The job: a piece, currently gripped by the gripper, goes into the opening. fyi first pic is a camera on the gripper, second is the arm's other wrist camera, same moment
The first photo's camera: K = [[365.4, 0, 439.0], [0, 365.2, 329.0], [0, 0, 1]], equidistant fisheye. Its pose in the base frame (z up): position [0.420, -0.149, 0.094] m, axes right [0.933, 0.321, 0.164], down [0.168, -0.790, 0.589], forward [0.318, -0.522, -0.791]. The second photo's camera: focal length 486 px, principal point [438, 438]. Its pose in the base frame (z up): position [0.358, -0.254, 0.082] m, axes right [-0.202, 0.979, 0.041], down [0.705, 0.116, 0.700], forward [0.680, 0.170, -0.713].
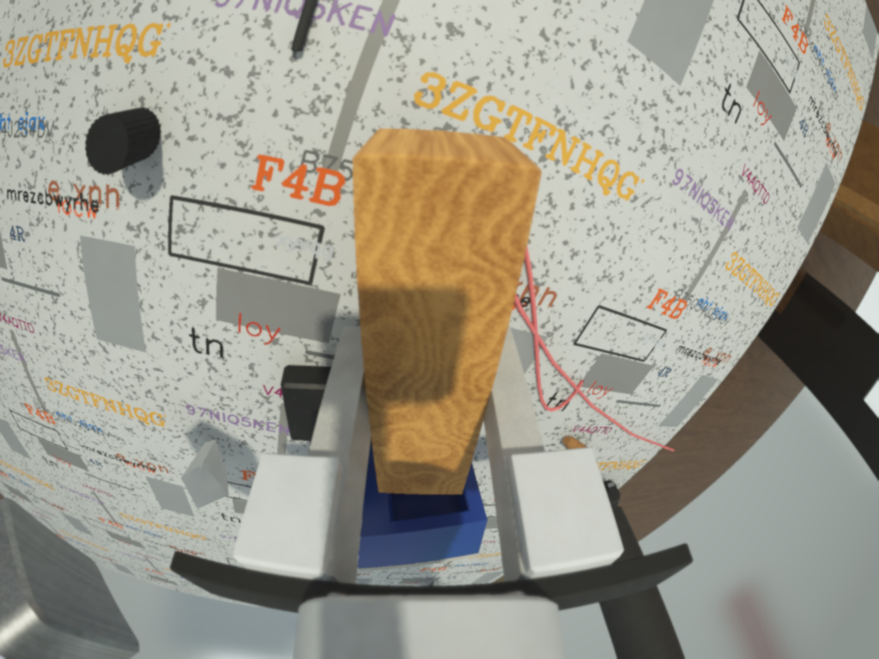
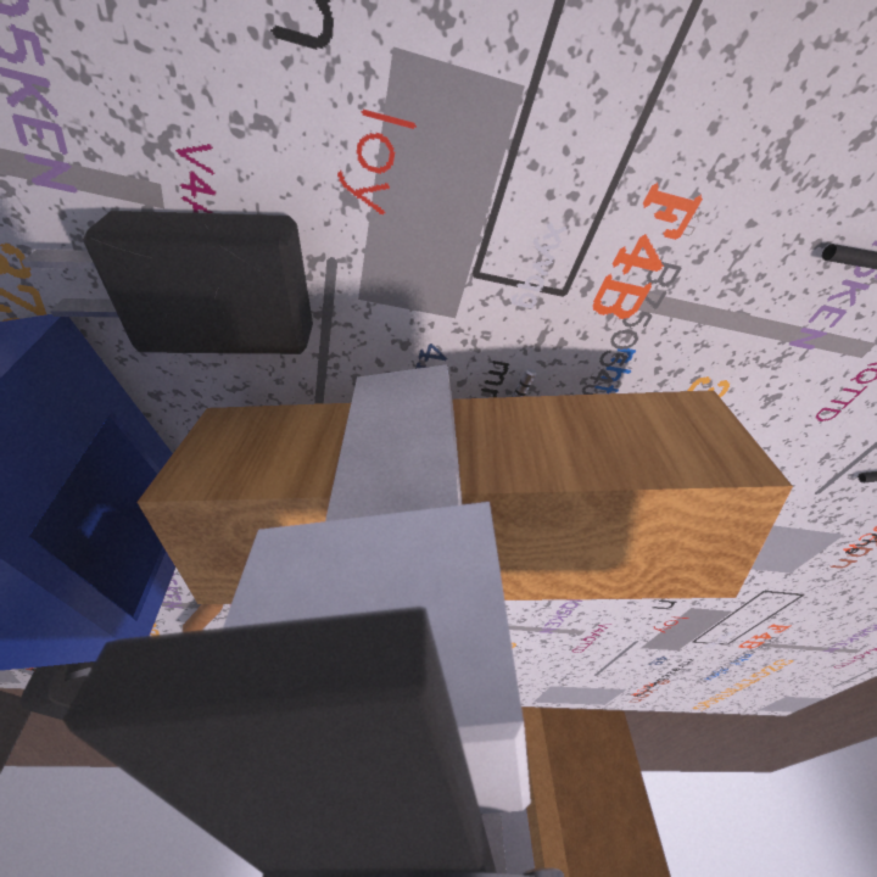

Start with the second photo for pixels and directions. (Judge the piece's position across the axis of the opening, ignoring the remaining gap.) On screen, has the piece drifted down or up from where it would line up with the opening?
Up
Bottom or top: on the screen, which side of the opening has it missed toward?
top
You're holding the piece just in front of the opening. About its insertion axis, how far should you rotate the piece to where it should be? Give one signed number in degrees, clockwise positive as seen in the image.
-8°
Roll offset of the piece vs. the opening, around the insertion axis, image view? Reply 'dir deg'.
cw 8
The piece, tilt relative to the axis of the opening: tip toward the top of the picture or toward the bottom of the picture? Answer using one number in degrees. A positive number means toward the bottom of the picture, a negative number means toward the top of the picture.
-5
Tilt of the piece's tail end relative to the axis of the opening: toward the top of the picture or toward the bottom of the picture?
down
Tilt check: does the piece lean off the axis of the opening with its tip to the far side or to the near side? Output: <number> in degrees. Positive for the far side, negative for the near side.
-1
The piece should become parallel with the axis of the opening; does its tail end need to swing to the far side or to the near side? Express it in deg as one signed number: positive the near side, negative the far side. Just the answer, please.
1
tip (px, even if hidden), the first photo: [420, 459]
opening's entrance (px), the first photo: [423, 482]
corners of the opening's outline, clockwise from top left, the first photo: [384, 456], [453, 447], [468, 509], [389, 520]
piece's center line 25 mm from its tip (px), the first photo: [422, 432]
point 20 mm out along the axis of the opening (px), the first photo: [422, 463]
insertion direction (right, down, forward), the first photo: [0.01, 0.80, 0.60]
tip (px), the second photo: [200, 503]
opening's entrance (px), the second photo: [124, 515]
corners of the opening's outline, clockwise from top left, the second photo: [112, 415], [183, 502], [136, 616], [33, 535]
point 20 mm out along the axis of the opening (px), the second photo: [191, 507]
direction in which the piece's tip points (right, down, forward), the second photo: [-1.00, 0.03, 0.05]
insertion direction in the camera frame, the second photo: [-0.99, 0.13, 0.07]
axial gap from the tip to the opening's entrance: 22.8 mm
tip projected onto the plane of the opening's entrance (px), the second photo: [123, 512]
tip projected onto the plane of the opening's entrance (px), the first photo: [422, 481]
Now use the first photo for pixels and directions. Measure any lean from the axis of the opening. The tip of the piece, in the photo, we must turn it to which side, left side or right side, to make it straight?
right
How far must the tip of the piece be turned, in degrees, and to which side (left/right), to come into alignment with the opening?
5 degrees, right
